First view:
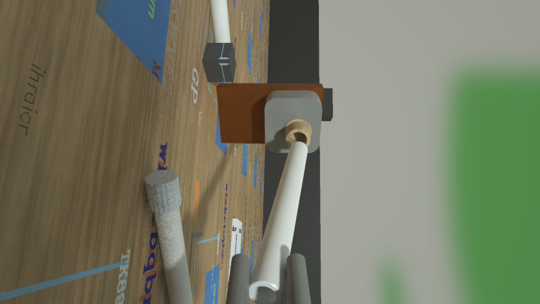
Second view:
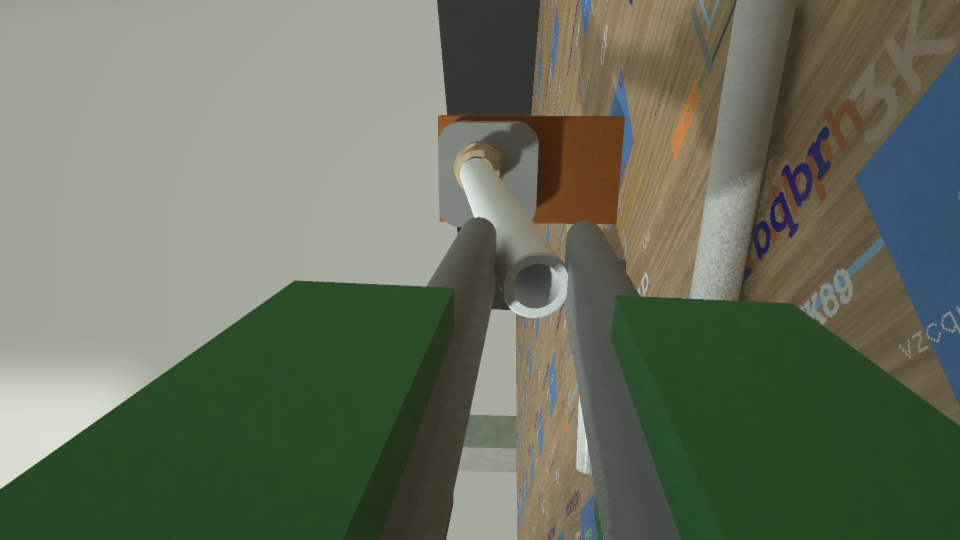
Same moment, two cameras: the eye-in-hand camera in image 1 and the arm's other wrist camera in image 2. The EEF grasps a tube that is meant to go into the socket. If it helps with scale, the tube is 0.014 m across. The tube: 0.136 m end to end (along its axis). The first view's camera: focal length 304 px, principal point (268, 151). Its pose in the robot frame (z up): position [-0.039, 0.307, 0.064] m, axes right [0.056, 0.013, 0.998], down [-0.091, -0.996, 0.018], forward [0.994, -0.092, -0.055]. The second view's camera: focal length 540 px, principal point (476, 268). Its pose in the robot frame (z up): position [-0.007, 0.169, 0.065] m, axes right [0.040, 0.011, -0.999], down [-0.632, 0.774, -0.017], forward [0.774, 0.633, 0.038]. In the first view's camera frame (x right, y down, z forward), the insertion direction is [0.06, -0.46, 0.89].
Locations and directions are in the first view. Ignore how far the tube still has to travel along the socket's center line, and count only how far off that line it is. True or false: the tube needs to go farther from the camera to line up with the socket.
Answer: False

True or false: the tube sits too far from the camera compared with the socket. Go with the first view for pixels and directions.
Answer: True

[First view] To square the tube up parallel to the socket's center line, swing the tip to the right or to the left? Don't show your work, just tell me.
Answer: left

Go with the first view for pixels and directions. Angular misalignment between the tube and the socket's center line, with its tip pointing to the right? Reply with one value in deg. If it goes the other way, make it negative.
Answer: 7.3

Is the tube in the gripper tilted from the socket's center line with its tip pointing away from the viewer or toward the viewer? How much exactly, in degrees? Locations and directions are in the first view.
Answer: away, 2.9 deg

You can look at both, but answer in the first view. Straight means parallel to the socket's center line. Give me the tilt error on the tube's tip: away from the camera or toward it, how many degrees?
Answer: Away from the camera, 2.9°
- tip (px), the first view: (298, 149)
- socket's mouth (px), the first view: (298, 140)
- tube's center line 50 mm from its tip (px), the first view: (291, 182)
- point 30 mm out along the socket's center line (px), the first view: (299, 157)
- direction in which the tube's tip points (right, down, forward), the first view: [0.19, -0.42, 0.89]
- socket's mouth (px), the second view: (477, 172)
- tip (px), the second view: (476, 174)
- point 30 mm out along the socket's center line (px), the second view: (474, 181)
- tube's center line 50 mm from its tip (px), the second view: (488, 197)
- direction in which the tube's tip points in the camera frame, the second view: [-0.09, -0.33, 0.94]
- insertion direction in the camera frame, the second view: [0.04, -0.29, 0.96]
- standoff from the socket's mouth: 15 mm
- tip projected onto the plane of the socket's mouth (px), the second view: (477, 170)
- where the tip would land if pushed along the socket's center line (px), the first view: (298, 141)
